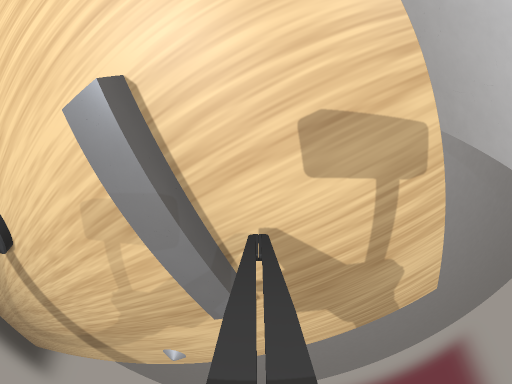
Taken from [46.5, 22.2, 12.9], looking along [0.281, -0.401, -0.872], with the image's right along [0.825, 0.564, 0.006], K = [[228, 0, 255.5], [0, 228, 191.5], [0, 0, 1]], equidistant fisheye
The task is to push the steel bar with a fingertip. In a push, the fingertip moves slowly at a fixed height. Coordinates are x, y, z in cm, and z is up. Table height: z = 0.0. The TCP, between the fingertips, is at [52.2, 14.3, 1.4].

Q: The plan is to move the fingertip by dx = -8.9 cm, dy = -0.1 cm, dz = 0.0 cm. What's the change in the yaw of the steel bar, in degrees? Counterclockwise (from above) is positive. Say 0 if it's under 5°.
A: 12

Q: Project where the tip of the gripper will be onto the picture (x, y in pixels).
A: [135, 170]

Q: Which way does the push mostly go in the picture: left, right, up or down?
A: left

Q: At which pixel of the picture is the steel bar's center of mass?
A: [168, 225]

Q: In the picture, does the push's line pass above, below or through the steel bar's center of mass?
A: Above it
